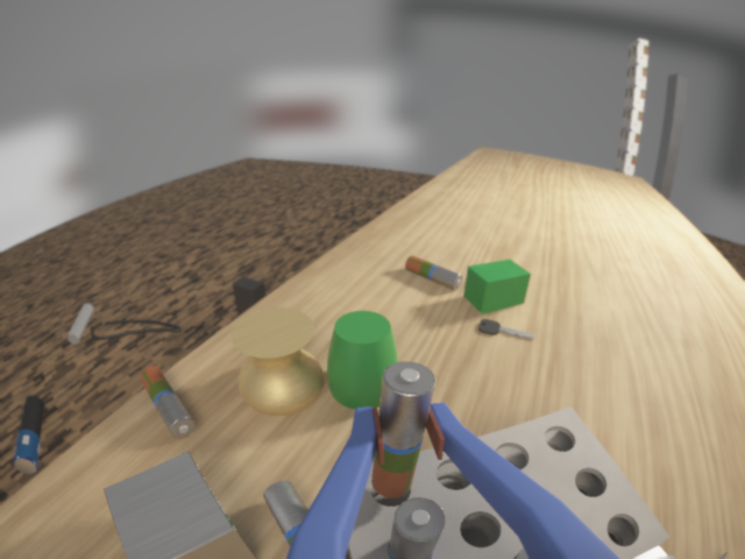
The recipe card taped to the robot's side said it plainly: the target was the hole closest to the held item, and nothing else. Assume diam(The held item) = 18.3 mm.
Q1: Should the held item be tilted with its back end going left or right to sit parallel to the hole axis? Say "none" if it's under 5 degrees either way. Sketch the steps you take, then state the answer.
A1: Tip at (391, 482)
50 mm back along its center line: (404, 407)
If it were straight, that would be at (399, 413)
The difference has a component of 5.0 px right
At about 2.77 px/mm, that's 5.0 / 2.77 = 1.8 mm
Its back end leans asin(1.8 / 50) = 2° that way, so its tip points left
Answer: none
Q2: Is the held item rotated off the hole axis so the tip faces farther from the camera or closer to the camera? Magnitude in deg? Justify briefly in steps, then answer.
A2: If it were straight, the held item would be seen about 30° from end-on
It's seen about 34° from end-on
Its back end leans 34 - 30 = 4° farther from the camera, so its tip points closer to the camera
Answer: 4 degrees closer
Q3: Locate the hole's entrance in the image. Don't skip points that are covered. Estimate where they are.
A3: (390, 489)
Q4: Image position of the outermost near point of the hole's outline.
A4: (388, 506)
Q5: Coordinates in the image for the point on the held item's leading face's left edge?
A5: (371, 479)
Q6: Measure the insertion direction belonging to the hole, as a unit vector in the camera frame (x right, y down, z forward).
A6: [-0.01, 0.89, 0.46]
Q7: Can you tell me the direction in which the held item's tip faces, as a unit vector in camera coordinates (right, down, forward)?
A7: [-0.05, 0.91, 0.41]
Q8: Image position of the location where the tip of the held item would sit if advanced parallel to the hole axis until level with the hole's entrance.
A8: (390, 489)
